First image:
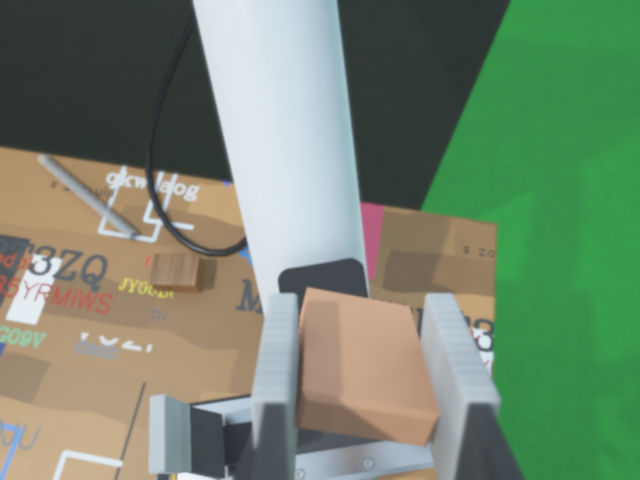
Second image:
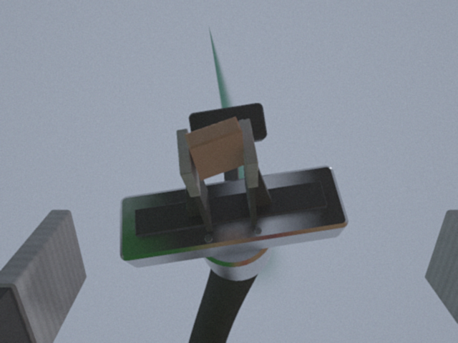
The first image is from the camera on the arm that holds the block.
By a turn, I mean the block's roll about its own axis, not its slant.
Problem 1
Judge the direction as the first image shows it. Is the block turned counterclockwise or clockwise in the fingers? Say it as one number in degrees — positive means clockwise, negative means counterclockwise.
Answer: 12
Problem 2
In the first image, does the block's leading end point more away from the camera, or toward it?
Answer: away
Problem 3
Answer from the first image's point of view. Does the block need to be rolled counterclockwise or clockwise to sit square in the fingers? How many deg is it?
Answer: counterclockwise, 12 degrees
